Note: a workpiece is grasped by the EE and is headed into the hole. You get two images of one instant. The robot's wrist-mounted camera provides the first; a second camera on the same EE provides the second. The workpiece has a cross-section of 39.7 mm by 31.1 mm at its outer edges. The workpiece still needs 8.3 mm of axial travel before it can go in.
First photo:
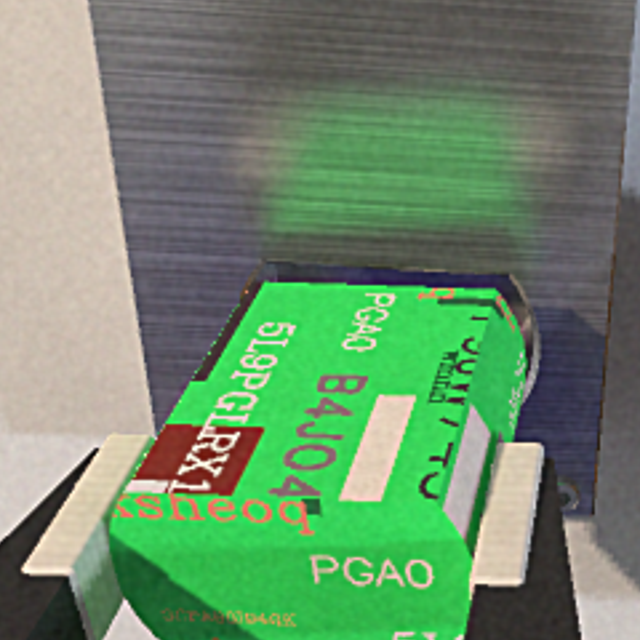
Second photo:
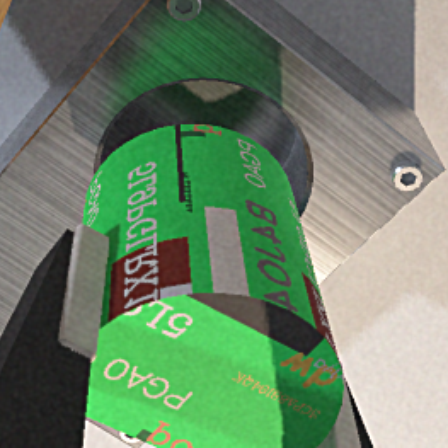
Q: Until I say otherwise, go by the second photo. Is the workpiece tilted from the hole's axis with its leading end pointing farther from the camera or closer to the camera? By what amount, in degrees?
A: closer, 3 degrees
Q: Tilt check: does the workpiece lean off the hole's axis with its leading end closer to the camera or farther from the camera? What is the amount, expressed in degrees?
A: closer, 3 degrees
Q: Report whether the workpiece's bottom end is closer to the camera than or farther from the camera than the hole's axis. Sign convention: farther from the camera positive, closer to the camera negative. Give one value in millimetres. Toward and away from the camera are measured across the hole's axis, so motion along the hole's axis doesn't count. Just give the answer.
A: 3
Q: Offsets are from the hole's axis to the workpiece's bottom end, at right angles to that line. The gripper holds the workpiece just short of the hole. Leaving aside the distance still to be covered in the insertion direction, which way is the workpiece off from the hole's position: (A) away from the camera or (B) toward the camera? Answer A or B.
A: A
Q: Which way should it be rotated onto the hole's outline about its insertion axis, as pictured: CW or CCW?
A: CW
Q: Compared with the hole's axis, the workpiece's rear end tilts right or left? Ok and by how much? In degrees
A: right, 4 degrees
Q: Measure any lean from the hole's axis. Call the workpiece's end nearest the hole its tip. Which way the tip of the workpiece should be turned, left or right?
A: It should be turned to the right.
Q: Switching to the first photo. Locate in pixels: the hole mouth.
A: [389, 345]
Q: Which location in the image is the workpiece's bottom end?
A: [382, 356]
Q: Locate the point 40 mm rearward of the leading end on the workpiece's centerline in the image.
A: [300, 563]
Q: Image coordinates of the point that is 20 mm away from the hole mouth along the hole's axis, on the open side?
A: [368, 432]
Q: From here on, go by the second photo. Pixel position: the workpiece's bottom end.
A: [189, 214]
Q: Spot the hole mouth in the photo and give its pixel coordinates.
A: [203, 177]
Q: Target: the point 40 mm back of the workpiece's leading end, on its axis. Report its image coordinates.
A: [202, 388]
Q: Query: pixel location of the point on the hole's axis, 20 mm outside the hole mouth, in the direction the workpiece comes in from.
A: [203, 239]
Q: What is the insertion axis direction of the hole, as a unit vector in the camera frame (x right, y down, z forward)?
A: [0.02, -0.38, 0.93]
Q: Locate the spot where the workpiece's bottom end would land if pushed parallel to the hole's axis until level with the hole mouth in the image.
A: [190, 189]
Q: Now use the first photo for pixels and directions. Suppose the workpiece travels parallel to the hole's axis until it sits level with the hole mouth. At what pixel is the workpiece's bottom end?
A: [390, 323]
